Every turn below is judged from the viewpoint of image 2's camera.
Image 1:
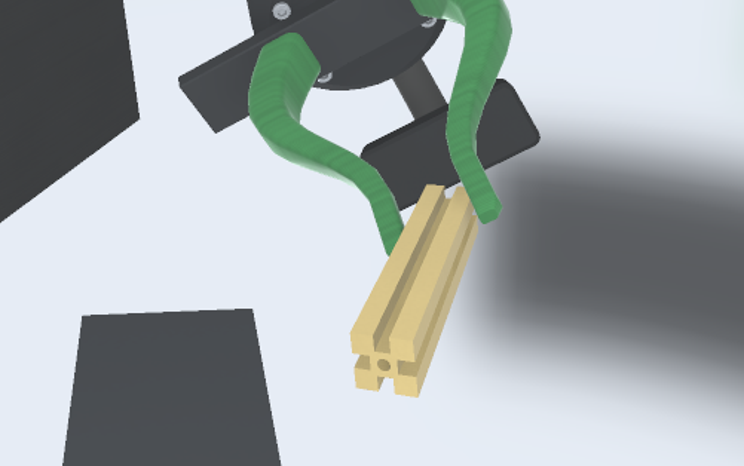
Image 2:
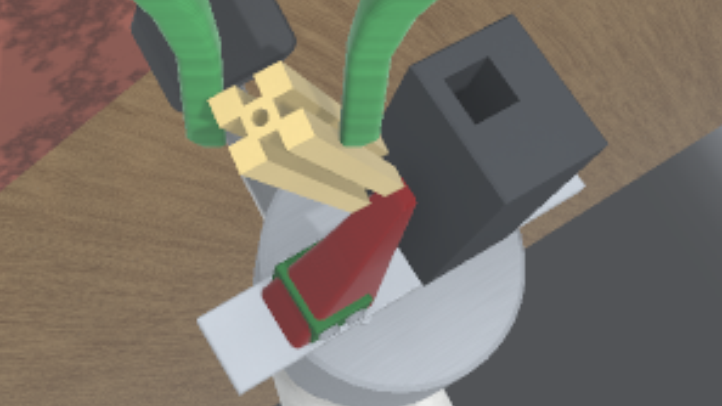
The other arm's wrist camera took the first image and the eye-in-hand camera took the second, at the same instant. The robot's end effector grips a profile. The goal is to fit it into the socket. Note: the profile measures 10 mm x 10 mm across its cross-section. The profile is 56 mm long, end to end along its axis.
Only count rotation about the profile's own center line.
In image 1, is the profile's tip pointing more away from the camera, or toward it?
Toward
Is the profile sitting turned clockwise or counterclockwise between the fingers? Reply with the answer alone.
Counterclockwise
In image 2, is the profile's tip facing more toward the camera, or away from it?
Away
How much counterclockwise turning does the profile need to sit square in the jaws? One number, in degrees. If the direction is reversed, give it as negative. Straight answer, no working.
-24
